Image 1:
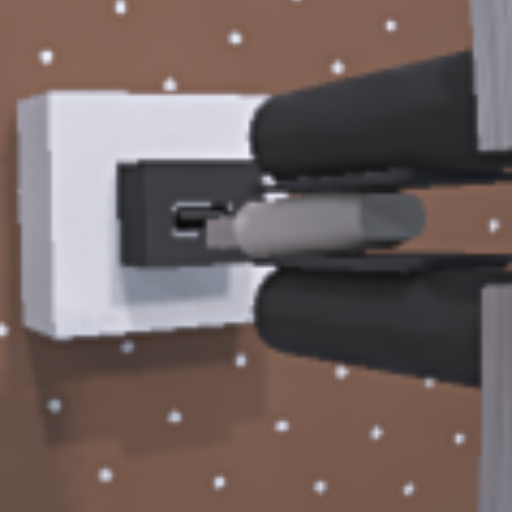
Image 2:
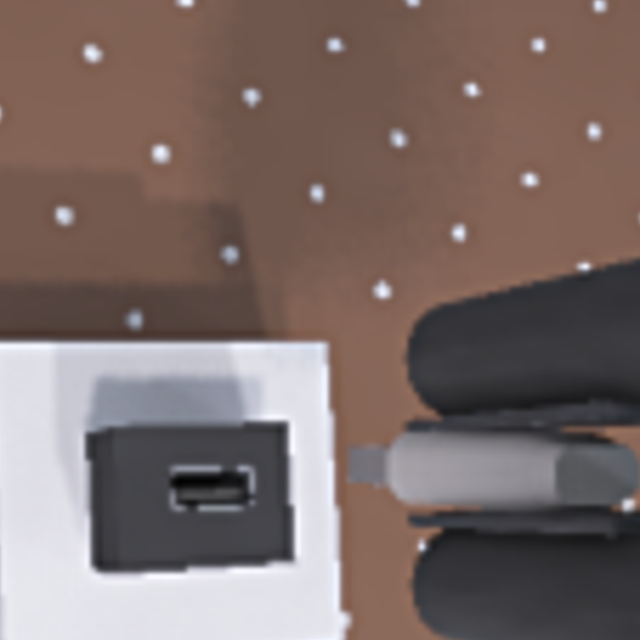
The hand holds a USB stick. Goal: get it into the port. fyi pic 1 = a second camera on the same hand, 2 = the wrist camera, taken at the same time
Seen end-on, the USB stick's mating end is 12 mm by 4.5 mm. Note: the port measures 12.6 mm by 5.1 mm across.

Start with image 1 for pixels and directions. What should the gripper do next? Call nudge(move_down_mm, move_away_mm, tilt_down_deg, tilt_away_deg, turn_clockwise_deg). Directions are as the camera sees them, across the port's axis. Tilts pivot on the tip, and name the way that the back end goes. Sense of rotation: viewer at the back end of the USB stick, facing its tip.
nudge(-2.2, 10.6, 5, 1, -1)
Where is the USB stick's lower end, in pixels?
(238, 233)
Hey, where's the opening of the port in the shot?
(203, 218)
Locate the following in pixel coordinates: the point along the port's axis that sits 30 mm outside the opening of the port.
(284, 222)
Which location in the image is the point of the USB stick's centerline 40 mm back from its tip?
(387, 216)
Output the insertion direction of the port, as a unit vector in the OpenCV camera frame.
[-0.37, -0.02, 0.93]
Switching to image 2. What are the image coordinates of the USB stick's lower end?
(390, 463)
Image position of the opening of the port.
(212, 488)
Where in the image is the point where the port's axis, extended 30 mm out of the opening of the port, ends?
(302, 477)
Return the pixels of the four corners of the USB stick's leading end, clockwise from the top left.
(347, 445), (431, 444), (431, 479), (347, 482)
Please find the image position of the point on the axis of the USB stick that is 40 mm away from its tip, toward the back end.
(590, 474)
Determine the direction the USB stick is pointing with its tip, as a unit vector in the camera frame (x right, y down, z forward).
[-0.37, -0.03, 0.93]
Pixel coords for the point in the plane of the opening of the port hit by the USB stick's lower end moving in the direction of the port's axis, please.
(280, 476)
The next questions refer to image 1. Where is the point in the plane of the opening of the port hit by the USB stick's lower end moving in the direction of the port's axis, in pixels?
(153, 227)
